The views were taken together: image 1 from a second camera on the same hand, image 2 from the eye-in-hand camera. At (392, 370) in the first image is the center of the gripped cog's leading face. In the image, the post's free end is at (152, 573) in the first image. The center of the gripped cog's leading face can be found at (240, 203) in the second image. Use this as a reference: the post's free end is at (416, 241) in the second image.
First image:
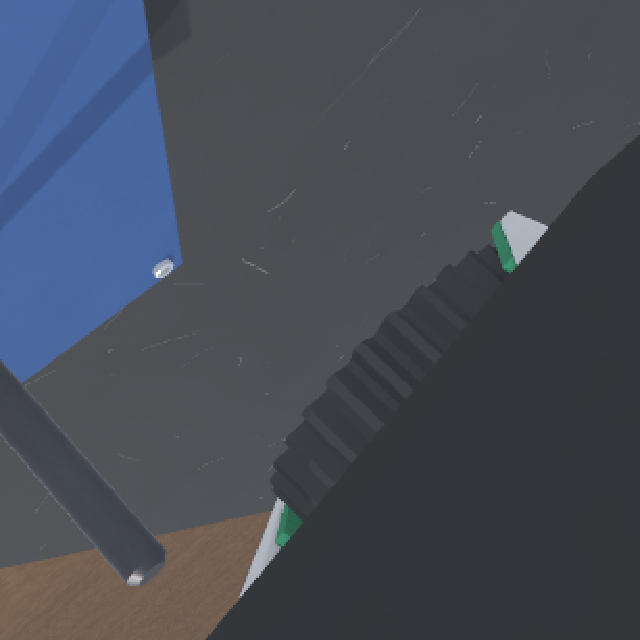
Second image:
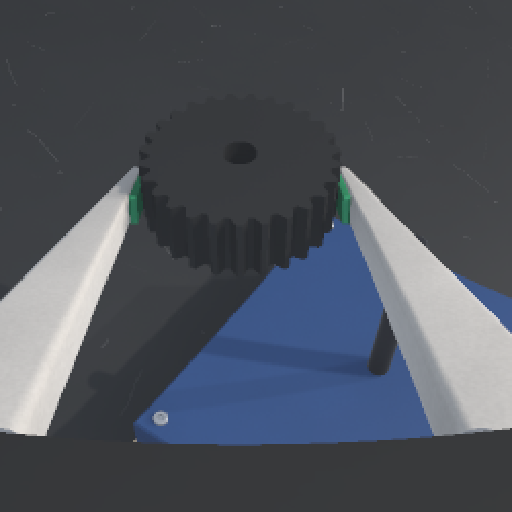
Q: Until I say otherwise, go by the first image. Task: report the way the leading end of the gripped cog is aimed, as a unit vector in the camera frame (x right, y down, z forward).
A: [-0.71, -0.63, 0.29]

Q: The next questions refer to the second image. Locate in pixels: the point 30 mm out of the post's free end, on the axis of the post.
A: (443, 145)

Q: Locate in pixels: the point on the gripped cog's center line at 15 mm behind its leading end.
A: (240, 155)

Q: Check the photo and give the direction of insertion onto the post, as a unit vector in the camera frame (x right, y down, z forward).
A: [-0.03, 0.81, 0.58]

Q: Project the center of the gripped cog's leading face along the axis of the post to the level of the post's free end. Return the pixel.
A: (239, 218)

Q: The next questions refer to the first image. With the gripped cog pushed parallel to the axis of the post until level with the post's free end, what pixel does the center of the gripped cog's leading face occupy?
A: (368, 346)

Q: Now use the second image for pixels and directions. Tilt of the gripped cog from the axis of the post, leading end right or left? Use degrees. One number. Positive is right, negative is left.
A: 2

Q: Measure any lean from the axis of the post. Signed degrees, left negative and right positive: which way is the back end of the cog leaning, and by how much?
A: -2°

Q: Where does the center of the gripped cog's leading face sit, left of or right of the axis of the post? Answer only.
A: left

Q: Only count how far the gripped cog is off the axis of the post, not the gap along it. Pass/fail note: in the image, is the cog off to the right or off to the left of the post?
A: Off to the left

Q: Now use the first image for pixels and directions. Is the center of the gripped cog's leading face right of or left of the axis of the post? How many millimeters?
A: right, 42.2 mm

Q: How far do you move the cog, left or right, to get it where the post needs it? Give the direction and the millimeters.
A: 42.2 mm left
